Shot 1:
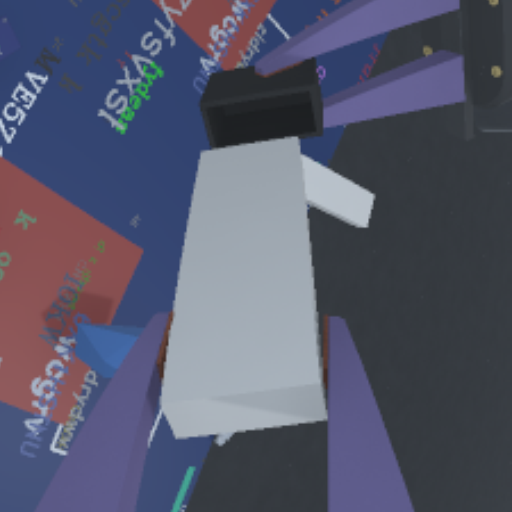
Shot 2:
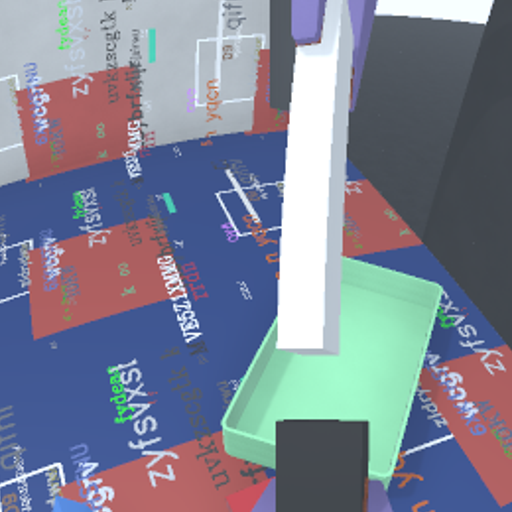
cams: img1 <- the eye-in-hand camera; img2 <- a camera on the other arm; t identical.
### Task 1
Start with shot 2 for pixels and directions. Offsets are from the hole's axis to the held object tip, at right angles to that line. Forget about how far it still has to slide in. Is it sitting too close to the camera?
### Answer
No
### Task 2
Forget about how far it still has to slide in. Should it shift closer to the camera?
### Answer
Yes
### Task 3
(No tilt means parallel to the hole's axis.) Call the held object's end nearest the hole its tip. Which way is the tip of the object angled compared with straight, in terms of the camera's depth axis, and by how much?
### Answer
Away from the camera, 3°
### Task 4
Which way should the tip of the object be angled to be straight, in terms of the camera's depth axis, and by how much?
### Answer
Toward the camera, 3°
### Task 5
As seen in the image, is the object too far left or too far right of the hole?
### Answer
Too far left
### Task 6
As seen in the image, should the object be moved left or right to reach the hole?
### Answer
Right
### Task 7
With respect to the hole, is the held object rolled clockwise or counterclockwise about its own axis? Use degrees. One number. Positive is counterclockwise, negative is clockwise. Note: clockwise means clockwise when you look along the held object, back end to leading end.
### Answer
-2
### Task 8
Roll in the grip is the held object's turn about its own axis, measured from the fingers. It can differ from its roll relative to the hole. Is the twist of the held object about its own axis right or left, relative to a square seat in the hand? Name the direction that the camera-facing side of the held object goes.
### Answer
right
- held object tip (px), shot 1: (252, 158)
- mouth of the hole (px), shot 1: (261, 119)
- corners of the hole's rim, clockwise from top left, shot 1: (205, 108), (309, 91), (316, 131), (215, 147)
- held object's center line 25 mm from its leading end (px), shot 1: (250, 196)
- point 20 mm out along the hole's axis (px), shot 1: (256, 144)
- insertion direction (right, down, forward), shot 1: [-0.06, -0.62, 0.78]
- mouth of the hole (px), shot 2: (328, 420)
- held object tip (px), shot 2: (311, 352)
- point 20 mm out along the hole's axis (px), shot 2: (330, 345)
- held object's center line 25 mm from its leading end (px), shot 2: (313, 262)
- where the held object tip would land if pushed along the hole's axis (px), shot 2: (309, 419)
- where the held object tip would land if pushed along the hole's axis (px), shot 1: (256, 134)
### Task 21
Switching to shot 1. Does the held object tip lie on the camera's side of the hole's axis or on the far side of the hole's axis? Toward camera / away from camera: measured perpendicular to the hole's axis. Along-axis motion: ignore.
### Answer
far side
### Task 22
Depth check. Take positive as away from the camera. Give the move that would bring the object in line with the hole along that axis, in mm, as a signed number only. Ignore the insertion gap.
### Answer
-6.3
